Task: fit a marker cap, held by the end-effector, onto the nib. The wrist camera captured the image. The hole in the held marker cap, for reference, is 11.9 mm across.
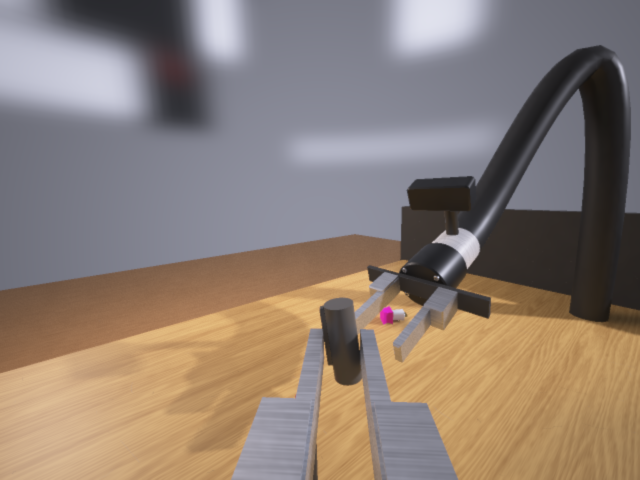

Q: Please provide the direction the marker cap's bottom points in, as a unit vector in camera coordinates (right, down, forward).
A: [0.15, 0.98, 0.15]
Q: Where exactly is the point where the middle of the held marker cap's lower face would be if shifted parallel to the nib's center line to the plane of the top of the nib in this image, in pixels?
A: [348, 384]
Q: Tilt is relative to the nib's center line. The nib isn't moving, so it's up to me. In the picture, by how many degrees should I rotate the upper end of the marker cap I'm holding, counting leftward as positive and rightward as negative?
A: -7°
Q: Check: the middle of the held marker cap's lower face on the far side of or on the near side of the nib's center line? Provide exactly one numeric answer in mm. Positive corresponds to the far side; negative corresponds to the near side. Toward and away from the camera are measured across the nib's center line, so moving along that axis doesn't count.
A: -1
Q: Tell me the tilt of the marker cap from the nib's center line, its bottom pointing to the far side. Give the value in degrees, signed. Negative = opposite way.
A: -1
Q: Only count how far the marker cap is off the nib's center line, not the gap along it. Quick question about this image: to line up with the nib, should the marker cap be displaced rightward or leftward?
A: It should be displaced leftward.
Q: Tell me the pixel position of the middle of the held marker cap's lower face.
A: [348, 375]
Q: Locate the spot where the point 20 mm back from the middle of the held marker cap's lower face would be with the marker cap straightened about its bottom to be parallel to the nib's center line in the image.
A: [348, 342]
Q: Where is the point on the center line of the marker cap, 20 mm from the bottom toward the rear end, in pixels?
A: [343, 342]
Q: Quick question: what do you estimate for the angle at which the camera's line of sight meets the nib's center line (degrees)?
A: 51
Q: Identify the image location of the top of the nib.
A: [303, 383]
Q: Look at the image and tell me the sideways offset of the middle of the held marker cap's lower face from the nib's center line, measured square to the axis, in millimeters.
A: 25
